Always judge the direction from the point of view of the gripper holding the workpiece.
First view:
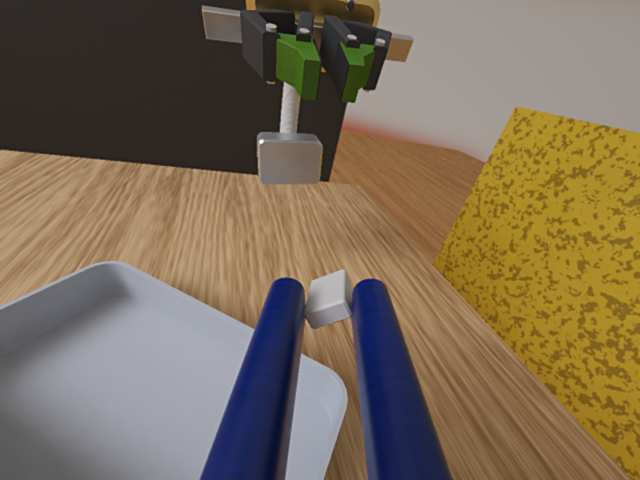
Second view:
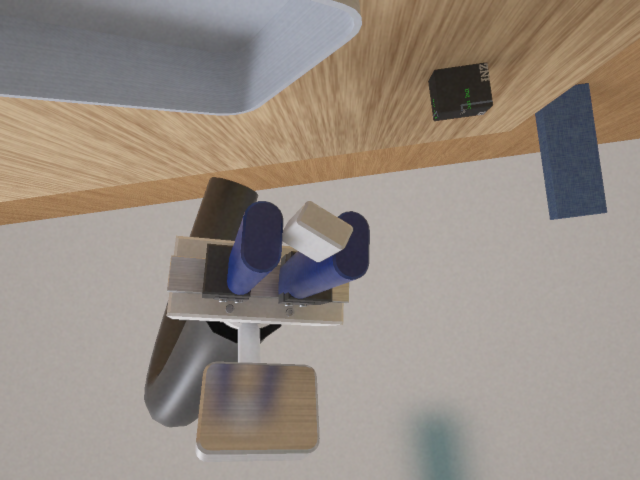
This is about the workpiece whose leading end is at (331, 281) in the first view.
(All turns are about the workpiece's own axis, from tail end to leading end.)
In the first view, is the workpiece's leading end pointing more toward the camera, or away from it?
Away
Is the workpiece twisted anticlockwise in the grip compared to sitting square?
Yes
